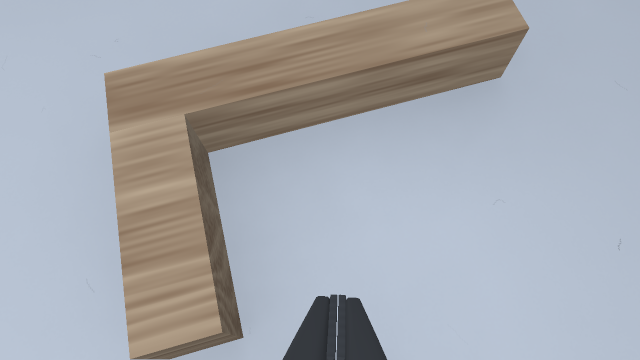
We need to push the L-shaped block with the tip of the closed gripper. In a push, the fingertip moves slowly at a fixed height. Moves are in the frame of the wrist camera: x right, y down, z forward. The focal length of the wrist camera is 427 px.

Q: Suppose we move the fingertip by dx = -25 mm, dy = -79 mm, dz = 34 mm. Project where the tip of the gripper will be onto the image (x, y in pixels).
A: (248, 17)

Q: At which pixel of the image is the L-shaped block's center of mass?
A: (277, 122)

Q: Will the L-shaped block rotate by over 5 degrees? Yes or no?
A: No

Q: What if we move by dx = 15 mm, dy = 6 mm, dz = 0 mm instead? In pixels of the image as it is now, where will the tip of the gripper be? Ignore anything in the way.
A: (405, 356)
